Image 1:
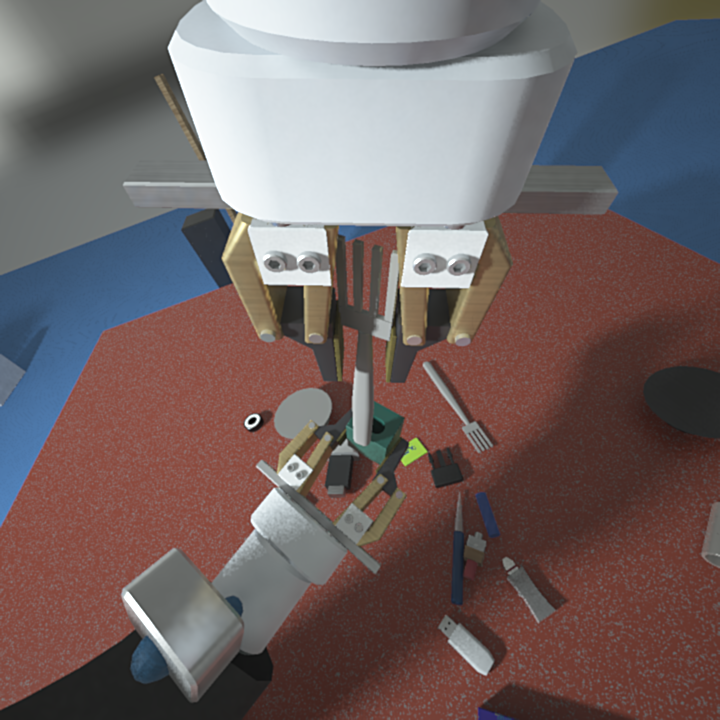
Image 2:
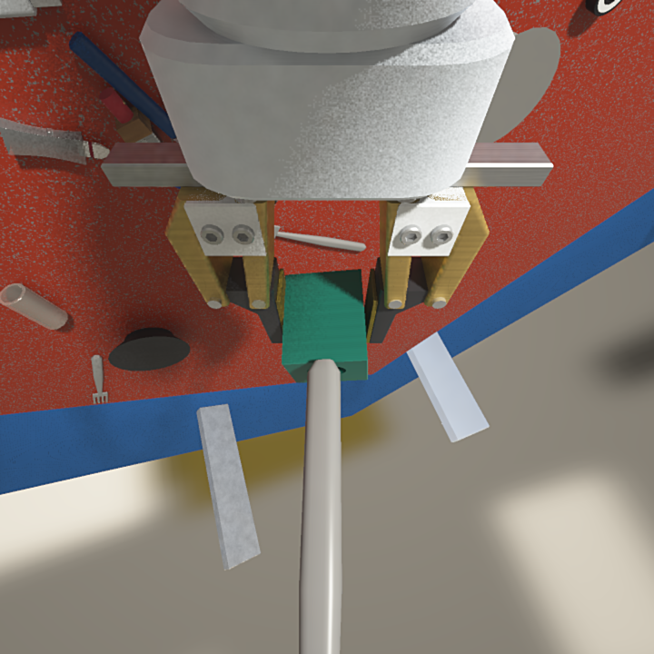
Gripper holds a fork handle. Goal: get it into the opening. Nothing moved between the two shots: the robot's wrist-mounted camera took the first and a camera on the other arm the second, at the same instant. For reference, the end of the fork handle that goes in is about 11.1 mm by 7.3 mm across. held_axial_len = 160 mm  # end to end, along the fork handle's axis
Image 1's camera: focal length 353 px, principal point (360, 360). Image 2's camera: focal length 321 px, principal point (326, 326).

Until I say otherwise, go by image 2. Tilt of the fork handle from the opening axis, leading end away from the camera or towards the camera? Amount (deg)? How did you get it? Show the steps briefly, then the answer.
If it were straight, the fork handle would be seen about 72° from end-on
It's seen about 70° from end-on
Its tail end leans 72 - 70 = 2° towards the camera, so its leading end points away from the camera
Answer: Away, 2°

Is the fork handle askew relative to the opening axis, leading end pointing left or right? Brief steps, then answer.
Leading end at (323, 361)
50 mm back along its center line: (321, 536)
If it were straight, that would be at (326, 535)
The difference has a component of 5.0 px left
At about 3.67 px/mm, that's 5.0 / 3.67 = 1.4 mm
Its tail end leans asin(1.4 / 50) = 2° that way, so its leading end points right
Answer: Right

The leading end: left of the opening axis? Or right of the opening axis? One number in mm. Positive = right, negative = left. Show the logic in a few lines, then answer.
Leading end at (323, 361), opening at (326, 371)
Gap along the axis ≈ 1.0 mm
Pushed straight in, it lands at (323, 358)
Its miss has a component of 2.5 px left
Scale that way ≈ 2.77 px/mm
Offset = 2.5 / 2.77 = 0.9 mm
Answer: -0.9

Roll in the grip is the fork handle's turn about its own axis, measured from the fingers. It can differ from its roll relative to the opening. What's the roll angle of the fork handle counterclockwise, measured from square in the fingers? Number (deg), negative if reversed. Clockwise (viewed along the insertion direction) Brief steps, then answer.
Across its leading end, its midline runs from (314, 362) to (333, 360)
Square in the fingers, that would run from (316, 363) to (331, 359)
So it's rolled about 21° clockwise
Answer: -21

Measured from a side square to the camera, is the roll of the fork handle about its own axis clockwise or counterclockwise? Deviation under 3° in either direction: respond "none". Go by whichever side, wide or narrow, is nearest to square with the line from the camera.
Counterclockwise

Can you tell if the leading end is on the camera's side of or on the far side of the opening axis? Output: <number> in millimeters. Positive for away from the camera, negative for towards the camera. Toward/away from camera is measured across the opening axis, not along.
-14.4

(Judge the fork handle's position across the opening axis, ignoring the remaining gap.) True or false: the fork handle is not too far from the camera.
True

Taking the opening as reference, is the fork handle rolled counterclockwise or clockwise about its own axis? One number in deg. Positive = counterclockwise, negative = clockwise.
+10

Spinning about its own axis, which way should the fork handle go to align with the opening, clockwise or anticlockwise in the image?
It should go clockwise.
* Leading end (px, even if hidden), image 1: (362, 441)
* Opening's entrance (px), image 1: (374, 424)
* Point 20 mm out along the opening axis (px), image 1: (375, 411)
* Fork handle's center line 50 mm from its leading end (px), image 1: (363, 410)
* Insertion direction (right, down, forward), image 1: [0.00, 0.55, 0.84]
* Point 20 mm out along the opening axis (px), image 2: (327, 425)
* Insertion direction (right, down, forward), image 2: [-0.02, -0.91, 0.42]
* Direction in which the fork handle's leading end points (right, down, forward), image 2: [0.01, -0.90, 0.44]
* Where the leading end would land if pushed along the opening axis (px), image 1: (362, 441)
